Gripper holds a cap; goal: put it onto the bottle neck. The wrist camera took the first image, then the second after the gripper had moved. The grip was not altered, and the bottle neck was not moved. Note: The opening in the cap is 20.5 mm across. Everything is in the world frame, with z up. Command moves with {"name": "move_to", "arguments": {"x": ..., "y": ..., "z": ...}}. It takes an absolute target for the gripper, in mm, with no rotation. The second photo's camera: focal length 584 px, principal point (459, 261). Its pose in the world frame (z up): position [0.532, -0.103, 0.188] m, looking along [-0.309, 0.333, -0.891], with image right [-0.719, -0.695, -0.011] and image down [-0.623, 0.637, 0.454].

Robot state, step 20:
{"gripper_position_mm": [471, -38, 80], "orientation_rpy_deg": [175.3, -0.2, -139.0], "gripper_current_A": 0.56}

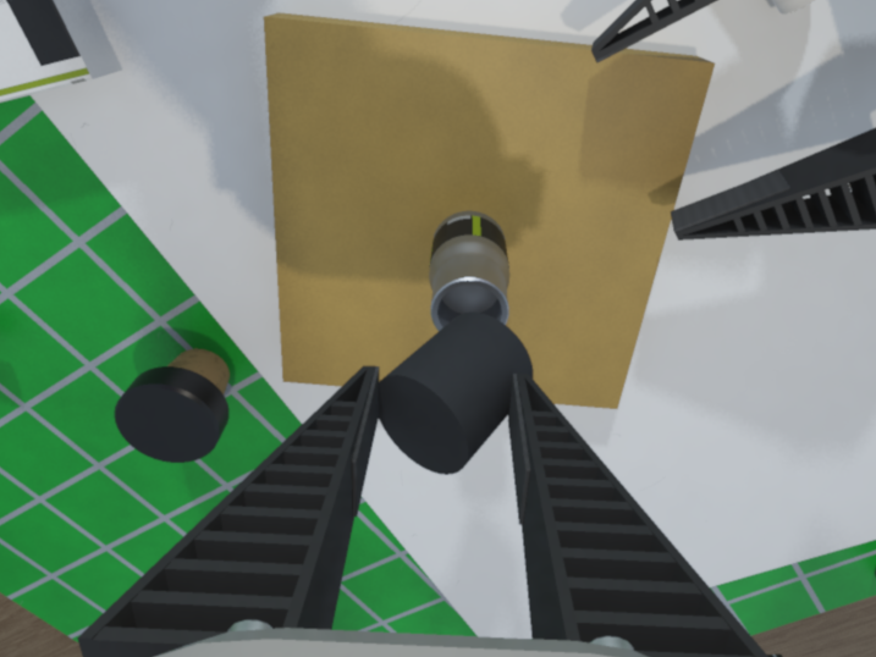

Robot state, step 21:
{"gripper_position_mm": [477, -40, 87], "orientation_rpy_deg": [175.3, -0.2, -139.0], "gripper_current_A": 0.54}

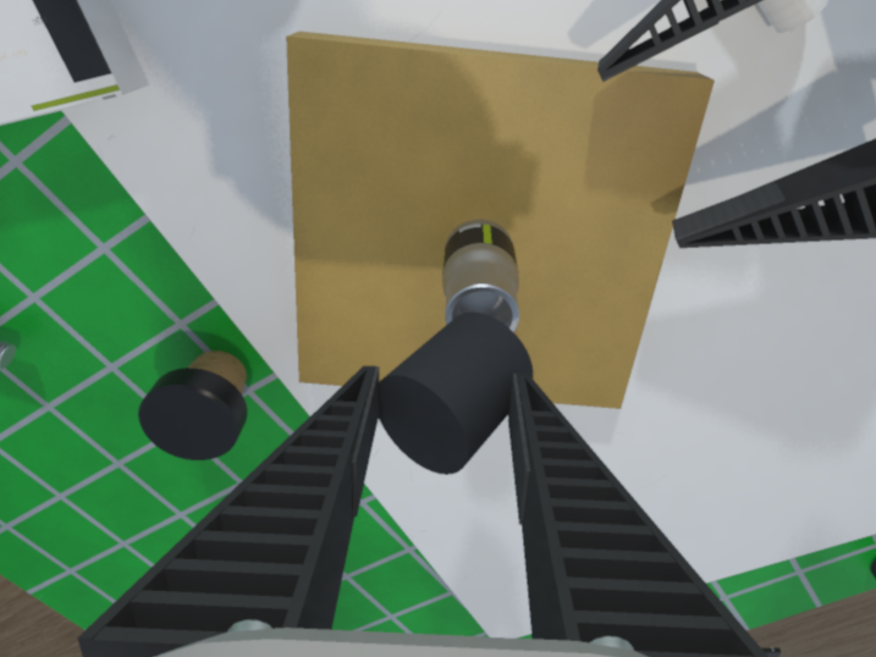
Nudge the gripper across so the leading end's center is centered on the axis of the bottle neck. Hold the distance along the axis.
{"name": "move_to", "arguments": {"x": 478, "y": -39, "z": 87}}
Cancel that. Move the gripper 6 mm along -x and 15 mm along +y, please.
{"name": "move_to", "arguments": {"x": 471, "y": -25, "z": 87}}
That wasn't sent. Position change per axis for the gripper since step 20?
[6, -2, 7]
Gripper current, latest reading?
0.54 A
